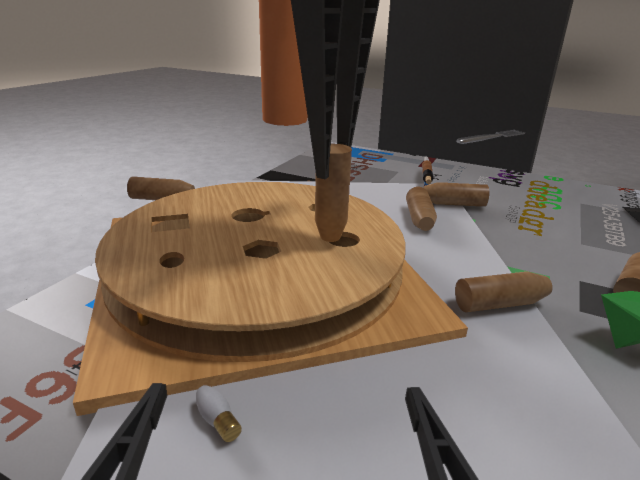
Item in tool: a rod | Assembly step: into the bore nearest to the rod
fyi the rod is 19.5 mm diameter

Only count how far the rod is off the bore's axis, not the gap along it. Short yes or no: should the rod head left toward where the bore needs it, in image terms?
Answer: No
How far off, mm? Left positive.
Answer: 8.0 mm
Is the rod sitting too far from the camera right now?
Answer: No
